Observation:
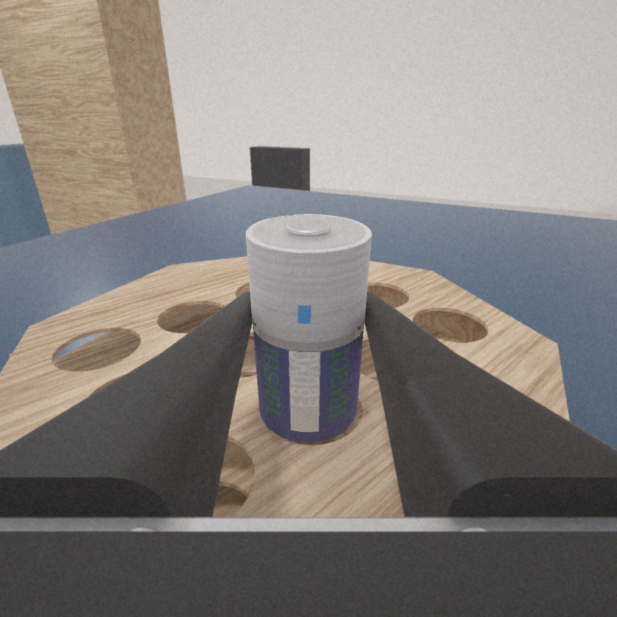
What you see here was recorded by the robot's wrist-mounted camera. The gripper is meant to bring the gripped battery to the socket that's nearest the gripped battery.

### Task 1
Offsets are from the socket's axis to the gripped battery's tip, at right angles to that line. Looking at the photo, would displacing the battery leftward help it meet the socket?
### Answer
No
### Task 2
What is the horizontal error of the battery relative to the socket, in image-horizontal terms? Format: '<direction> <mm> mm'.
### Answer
left 1.3 mm
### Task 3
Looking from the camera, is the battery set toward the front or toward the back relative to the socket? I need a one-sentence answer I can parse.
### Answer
It is set toward the front.
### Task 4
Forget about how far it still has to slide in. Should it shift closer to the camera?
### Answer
No
